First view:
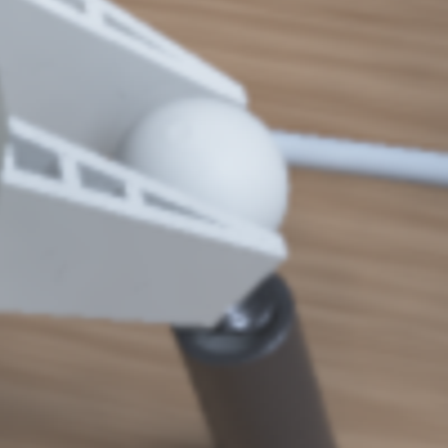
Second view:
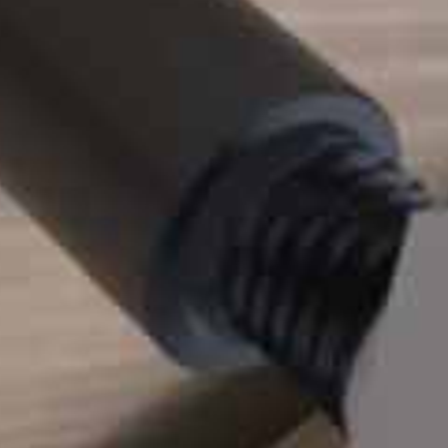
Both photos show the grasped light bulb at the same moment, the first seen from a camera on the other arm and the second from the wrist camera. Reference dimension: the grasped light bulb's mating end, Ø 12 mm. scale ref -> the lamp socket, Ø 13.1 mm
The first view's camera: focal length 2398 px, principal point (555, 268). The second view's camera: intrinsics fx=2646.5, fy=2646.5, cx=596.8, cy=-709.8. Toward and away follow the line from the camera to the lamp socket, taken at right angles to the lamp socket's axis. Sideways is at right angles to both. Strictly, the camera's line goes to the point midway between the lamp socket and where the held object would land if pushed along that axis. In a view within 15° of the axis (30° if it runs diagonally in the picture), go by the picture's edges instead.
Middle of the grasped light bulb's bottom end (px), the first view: (233, 302)
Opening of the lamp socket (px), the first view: (231, 311)
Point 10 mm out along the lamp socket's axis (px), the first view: (217, 268)
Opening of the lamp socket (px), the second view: (281, 233)
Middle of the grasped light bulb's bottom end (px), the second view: (302, 233)
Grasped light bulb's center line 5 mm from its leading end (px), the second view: (358, 282)
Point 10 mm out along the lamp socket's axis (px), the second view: (392, 333)
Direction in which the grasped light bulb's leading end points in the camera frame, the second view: [-0.66, -0.26, 0.70]
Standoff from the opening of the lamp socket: 0.1 cm
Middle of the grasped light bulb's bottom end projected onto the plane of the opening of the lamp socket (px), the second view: (288, 221)
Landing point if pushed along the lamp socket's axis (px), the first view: (235, 307)
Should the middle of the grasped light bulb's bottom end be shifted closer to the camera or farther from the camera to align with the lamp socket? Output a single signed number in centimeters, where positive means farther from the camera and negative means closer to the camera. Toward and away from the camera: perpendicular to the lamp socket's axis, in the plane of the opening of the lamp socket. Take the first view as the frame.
0.0
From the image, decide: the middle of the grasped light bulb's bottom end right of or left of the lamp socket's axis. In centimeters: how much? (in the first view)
0.1 cm right
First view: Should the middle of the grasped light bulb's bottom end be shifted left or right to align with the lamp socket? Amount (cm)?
0.1 cm left
